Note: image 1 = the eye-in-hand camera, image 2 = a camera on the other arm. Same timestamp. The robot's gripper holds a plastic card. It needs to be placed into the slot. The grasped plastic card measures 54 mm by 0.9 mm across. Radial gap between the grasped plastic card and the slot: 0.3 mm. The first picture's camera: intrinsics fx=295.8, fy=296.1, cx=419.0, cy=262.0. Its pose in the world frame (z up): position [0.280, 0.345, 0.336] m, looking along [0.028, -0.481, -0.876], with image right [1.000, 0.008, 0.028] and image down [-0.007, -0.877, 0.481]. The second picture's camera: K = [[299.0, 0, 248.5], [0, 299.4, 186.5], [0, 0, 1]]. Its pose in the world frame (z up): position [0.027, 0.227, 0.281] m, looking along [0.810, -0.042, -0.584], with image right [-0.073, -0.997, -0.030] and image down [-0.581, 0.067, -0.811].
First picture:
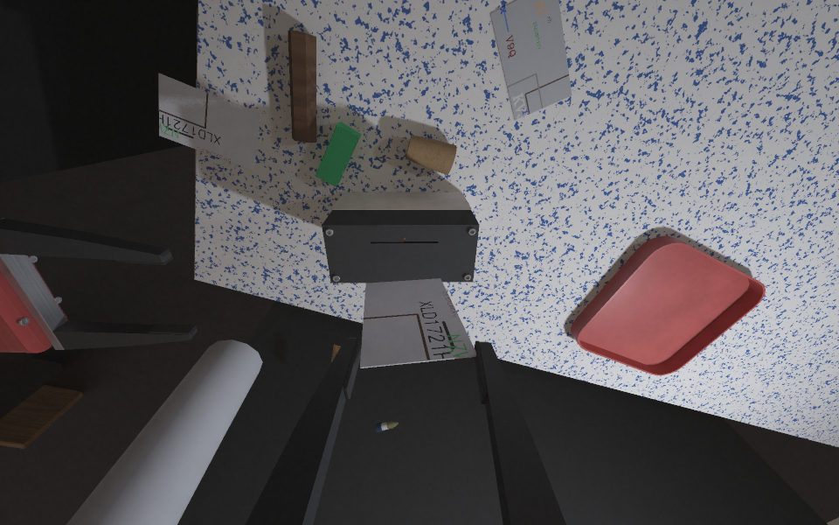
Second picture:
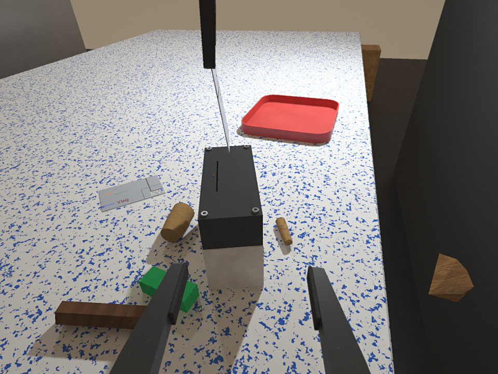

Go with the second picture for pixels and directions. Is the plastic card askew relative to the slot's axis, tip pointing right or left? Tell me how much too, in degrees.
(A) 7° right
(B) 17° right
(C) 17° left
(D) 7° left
A
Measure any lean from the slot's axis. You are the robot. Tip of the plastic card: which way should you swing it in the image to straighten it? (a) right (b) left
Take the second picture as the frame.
b
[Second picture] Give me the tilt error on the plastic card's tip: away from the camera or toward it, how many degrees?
Toward the camera, 7°
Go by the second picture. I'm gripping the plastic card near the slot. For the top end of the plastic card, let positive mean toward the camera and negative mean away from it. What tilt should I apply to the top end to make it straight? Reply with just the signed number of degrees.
7
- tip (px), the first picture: (403, 281)
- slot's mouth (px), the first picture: (404, 242)
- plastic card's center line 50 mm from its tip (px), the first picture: (411, 318)
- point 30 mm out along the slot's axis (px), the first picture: (403, 260)
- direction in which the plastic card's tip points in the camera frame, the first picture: [-0.14, -0.37, 0.92]
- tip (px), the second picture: (228, 141)
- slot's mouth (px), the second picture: (217, 175)
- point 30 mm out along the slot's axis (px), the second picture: (214, 148)
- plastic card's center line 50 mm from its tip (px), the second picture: (217, 85)
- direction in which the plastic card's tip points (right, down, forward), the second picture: [0.16, 0.86, 0.49]
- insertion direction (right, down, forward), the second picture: [0.03, 0.81, 0.58]
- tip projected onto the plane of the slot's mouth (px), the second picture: (231, 174)
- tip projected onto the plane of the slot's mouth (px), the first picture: (404, 257)
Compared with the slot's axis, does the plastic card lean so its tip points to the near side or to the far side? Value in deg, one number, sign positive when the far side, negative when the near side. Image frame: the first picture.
7
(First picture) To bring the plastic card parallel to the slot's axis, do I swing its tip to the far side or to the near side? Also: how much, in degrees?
near side, 7°
